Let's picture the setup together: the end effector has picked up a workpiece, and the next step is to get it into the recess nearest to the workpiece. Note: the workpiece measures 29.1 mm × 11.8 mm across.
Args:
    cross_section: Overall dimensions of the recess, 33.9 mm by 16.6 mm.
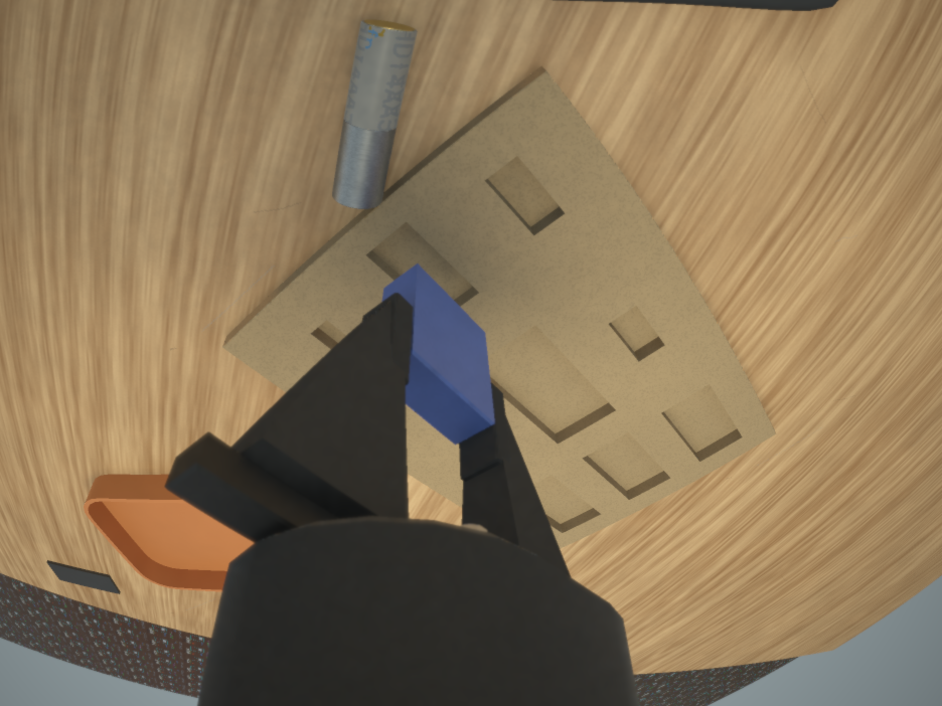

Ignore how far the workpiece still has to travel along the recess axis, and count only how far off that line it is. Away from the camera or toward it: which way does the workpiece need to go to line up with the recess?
away
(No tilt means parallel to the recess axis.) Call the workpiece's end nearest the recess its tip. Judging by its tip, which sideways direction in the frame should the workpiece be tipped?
Left
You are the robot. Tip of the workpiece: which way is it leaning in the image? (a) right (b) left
a
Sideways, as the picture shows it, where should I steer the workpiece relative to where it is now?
Further left
